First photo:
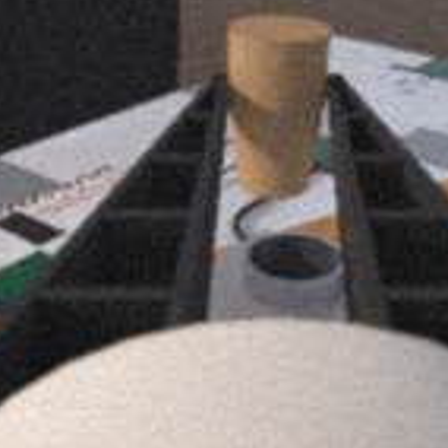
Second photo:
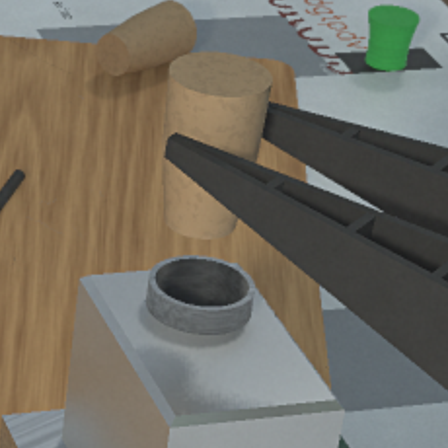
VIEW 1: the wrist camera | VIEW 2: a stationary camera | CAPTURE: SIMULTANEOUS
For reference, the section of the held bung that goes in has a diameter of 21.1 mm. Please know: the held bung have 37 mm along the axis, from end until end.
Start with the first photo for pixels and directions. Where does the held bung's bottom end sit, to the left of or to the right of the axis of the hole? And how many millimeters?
6 mm left
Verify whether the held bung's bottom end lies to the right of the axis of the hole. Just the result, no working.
no
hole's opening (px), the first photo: [294, 256]
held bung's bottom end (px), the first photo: [273, 183]
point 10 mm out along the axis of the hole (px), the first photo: [296, 218]
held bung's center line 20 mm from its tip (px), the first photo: [276, 101]
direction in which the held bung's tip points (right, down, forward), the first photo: [-0.04, 0.95, 0.31]
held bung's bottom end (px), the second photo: [199, 221]
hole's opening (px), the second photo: [202, 282]
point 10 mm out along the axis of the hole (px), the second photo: [207, 244]
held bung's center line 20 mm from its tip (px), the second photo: [211, 142]
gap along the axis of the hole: 19 mm
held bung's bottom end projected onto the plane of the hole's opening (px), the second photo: [189, 292]
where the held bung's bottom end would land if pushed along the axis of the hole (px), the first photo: [270, 256]
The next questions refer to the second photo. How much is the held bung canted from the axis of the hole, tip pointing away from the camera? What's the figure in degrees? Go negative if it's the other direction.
0
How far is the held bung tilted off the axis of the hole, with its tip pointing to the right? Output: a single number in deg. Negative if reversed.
0
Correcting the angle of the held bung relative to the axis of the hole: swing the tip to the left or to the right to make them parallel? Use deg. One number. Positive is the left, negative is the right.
0
